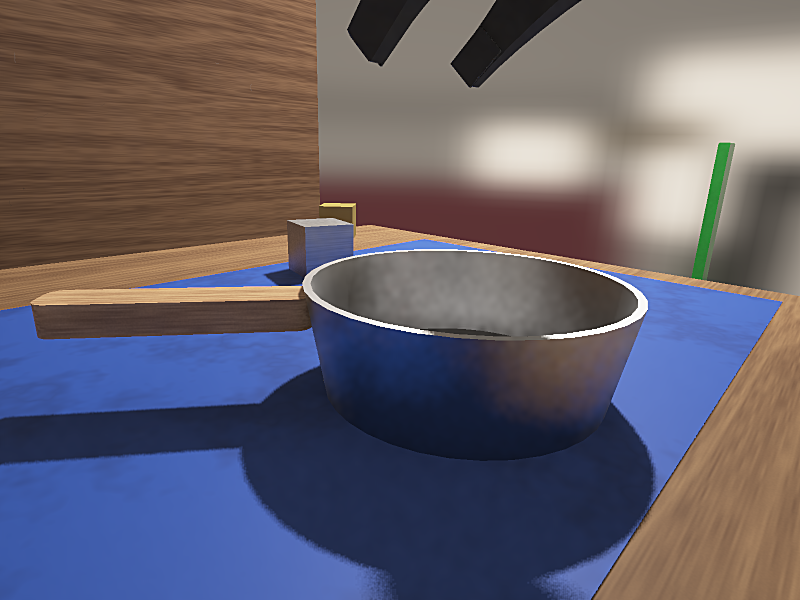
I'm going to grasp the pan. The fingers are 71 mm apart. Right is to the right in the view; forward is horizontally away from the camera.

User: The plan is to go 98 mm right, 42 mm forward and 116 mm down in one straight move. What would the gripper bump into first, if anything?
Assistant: The pan
